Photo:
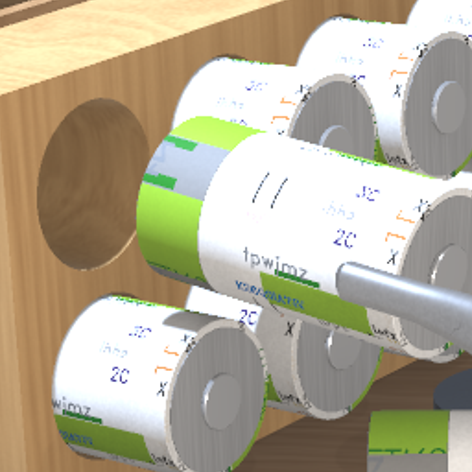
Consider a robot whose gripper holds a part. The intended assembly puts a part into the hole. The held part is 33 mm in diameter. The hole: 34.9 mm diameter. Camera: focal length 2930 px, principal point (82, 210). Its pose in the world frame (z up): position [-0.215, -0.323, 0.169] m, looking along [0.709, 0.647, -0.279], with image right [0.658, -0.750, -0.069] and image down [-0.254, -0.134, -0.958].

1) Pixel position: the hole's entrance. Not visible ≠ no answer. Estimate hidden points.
(95, 184)
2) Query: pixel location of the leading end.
(187, 196)
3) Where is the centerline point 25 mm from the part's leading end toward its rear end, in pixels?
(289, 226)
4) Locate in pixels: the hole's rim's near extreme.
(38, 175)
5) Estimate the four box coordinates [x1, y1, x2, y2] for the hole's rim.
[36, 98, 151, 270]
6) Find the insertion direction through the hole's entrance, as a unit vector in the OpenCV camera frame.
[-0.75, -0.13, 0.65]
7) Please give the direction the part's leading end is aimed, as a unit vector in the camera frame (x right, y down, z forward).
[-0.76, -0.24, 0.61]
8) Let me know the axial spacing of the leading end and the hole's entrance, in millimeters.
19.1
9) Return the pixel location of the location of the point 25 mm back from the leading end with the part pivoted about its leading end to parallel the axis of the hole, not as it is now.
(288, 213)
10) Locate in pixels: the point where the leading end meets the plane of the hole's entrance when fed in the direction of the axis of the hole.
(114, 183)
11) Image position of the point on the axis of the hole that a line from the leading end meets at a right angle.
(168, 197)
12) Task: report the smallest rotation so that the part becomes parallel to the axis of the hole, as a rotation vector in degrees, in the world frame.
[-6, 0, 0]
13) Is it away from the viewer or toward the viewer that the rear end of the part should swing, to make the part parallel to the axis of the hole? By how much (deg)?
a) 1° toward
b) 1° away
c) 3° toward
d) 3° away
c
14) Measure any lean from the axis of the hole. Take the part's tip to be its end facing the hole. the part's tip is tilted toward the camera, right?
yes
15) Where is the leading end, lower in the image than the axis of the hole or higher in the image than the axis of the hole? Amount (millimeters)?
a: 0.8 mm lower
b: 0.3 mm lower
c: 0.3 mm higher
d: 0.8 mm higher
d
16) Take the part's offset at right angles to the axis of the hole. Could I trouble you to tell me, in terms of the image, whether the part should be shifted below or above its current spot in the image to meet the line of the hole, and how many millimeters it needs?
Below, 0.8 mm
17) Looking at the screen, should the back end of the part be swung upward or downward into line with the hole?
upward
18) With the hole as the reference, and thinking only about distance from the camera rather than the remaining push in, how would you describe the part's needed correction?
Closer to the camera
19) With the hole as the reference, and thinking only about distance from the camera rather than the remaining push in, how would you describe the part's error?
Further from the camera than the target
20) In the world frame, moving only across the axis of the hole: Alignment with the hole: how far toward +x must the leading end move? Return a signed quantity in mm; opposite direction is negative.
-5.9
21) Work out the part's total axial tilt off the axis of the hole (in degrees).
6
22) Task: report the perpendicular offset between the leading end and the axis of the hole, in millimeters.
6.0
